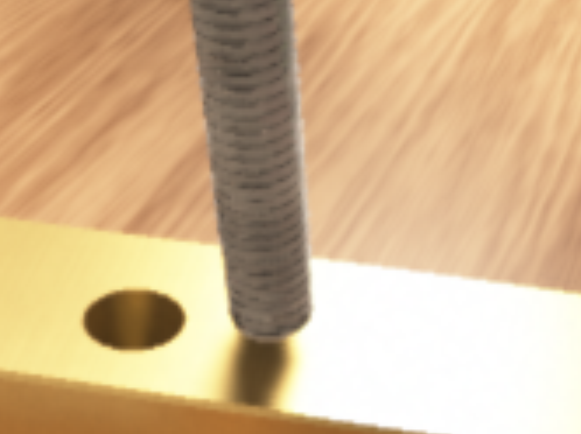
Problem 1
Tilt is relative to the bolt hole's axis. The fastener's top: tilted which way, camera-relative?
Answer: Toward the camera.

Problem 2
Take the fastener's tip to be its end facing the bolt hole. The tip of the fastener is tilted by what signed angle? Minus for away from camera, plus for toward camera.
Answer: -6°

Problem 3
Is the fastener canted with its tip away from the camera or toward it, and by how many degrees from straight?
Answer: Tip away from the camera, 6°

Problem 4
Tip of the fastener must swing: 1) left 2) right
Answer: 1

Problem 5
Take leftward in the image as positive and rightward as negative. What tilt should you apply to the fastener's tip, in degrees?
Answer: 6°

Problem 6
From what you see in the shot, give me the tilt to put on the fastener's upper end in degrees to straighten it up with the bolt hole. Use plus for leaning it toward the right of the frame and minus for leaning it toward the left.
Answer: 6°

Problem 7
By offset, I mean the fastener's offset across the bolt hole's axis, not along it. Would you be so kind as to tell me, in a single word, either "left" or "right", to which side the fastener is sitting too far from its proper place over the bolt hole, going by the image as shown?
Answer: right

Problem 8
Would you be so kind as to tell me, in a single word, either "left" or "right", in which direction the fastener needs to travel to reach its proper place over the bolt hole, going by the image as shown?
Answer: left

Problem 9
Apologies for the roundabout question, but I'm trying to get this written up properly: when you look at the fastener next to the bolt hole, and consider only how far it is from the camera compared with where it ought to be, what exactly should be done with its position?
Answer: Move it farther from the camera

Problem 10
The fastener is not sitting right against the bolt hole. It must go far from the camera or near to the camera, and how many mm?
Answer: Far from the camera, by 1.8 mm.
